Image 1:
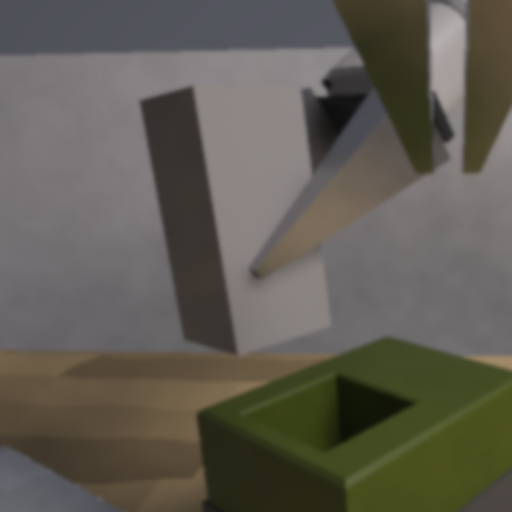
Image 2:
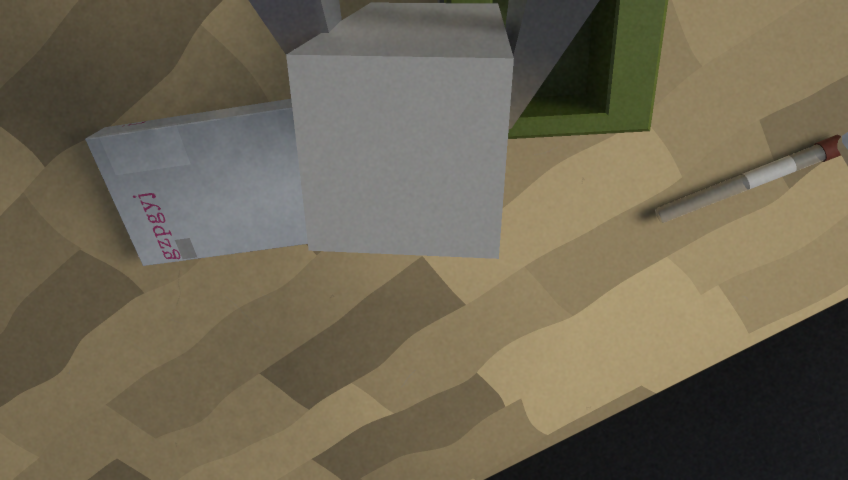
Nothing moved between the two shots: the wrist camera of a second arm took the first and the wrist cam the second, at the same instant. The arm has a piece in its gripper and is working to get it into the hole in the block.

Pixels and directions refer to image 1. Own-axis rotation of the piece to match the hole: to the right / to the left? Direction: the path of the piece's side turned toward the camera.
Right

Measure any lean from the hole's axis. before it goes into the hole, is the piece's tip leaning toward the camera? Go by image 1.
yes

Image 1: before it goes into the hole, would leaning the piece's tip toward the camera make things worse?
yes

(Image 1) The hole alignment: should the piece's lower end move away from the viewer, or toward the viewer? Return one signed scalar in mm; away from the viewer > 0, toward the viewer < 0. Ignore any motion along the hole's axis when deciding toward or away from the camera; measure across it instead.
-36.8

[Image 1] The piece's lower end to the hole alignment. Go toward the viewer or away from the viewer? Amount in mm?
Toward, 36.8 mm

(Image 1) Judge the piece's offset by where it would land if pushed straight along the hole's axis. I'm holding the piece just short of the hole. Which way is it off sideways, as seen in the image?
Left.

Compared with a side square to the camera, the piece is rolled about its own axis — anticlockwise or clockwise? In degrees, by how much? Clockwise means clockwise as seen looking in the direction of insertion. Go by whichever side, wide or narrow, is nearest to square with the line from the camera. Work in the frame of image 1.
Anticlockwise, 29.6 degrees

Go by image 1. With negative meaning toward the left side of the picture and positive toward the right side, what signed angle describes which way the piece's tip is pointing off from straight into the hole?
+2.9°
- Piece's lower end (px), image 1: [257, 333]
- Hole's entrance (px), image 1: [331, 407]
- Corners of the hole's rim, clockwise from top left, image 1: [242, 412], [335, 373], [417, 401], [325, 450]
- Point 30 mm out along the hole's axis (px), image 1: [325, 327]
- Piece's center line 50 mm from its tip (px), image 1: [237, 206]
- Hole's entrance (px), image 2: [552, 58]
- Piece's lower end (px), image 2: [433, 68]
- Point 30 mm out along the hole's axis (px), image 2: [571, 75]
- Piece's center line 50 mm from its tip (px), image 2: [419, 108]
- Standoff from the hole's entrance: 18.2 mm
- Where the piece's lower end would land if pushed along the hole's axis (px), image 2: [432, 58]
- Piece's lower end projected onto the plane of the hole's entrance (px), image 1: [262, 375]
